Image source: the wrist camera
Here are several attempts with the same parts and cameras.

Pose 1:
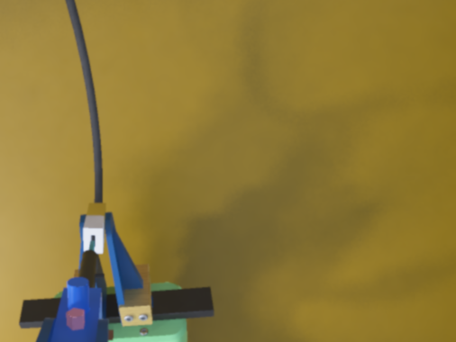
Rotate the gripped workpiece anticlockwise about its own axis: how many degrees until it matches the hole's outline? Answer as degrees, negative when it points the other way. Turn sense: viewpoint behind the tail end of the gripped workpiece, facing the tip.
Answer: 0.0
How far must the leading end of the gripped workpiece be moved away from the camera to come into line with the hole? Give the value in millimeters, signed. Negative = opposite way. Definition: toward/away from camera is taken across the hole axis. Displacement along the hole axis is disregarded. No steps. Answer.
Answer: 0.0
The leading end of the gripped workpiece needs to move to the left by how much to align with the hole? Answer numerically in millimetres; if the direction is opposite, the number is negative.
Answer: 0.0
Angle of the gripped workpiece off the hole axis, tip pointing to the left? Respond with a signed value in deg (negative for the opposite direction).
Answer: 0.0
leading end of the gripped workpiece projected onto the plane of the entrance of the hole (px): (93, 241)

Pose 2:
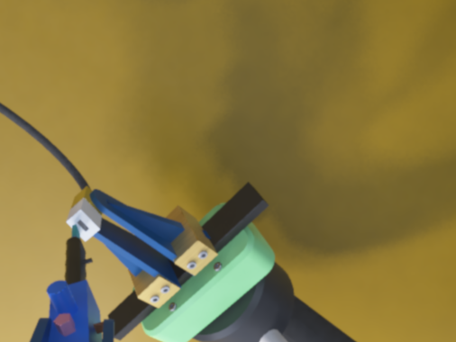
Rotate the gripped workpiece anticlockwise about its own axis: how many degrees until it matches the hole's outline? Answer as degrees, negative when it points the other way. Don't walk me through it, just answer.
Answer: 24.7
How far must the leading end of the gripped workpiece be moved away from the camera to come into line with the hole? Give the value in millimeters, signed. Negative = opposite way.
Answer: -2.2
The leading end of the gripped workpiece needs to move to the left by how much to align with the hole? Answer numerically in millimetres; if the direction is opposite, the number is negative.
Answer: -2.4
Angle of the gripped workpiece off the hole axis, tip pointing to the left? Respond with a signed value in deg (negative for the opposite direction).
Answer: 6.6
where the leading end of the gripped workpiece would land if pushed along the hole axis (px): (76, 229)

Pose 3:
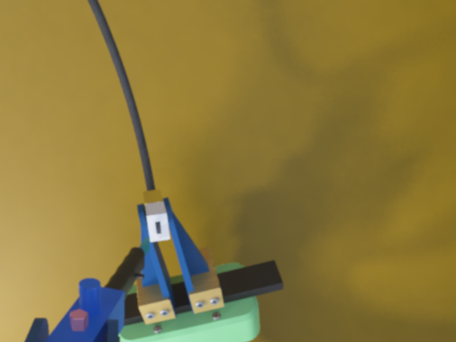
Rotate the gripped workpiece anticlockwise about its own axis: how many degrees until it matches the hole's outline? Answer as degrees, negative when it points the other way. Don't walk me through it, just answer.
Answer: 10.5
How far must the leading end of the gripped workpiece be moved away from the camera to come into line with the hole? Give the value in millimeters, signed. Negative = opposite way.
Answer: -4.3
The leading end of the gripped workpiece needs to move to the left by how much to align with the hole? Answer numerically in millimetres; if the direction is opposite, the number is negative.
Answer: -5.4
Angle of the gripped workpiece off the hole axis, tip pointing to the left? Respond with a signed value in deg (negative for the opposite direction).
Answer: -18.7
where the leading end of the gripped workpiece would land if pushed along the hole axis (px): (147, 239)

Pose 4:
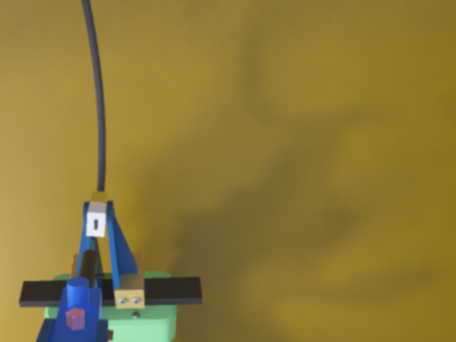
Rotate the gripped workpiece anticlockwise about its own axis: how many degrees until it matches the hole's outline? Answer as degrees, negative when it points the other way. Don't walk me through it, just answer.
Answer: -3.3
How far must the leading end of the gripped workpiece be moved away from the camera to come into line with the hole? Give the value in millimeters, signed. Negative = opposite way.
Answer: 0.1
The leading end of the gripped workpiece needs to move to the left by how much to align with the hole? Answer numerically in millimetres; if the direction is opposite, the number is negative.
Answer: -0.1
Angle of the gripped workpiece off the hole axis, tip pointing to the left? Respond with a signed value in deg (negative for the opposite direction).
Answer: 0.0
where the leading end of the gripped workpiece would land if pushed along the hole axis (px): (95, 224)

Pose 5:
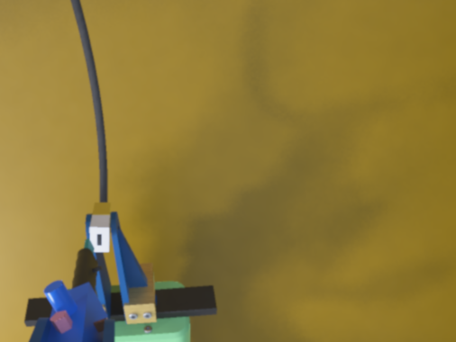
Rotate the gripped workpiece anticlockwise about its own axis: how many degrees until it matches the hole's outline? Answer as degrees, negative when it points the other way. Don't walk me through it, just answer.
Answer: -25.2
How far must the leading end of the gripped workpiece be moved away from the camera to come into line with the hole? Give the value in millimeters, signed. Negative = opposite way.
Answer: 1.6
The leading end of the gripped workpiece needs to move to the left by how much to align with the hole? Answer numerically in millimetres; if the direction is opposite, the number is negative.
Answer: -3.8
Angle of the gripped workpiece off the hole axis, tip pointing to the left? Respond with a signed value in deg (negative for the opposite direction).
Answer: 0.7
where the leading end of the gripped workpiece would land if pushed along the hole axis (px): (91, 235)

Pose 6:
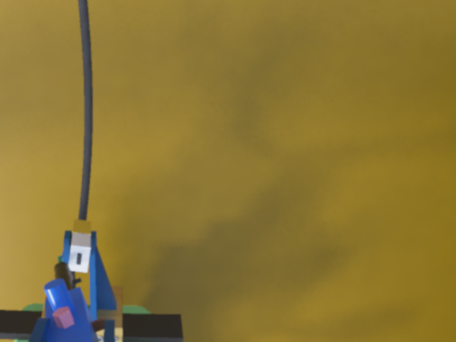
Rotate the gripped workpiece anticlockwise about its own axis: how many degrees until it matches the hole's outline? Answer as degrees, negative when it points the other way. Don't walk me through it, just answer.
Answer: -26.2
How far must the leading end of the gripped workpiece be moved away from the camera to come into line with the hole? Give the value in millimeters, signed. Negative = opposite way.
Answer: -1.6
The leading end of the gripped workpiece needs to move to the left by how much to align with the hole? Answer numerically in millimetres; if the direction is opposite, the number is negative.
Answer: -7.4
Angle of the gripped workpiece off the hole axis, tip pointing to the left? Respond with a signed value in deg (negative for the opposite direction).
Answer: 6.1
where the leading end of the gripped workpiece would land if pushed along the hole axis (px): (61, 260)

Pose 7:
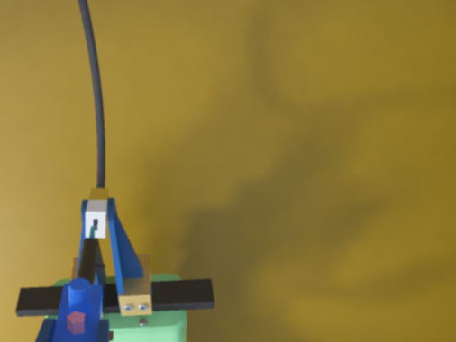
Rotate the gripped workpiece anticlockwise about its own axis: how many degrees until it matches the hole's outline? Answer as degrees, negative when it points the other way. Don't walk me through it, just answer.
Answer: 0.1
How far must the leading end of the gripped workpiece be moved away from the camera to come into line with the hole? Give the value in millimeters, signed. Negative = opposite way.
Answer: -1.1
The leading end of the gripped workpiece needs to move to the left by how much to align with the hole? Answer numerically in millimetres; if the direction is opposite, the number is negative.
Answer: -0.6
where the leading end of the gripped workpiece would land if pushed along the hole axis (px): (93, 226)

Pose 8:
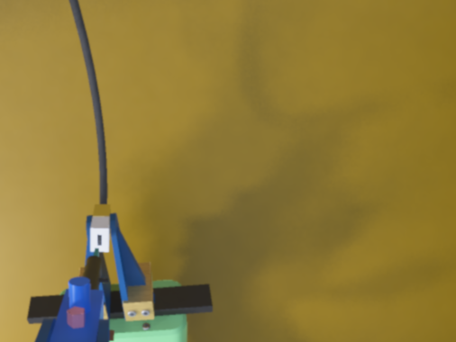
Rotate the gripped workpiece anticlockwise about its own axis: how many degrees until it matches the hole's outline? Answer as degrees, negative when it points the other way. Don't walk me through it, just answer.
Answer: 0.0
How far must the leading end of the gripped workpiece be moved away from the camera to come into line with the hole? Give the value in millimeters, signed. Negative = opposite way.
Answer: 1.9
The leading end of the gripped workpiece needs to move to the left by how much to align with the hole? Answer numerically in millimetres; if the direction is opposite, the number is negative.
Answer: -0.3
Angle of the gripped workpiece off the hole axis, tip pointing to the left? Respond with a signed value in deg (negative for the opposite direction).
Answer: -1.9
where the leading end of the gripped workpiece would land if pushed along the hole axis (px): (99, 236)
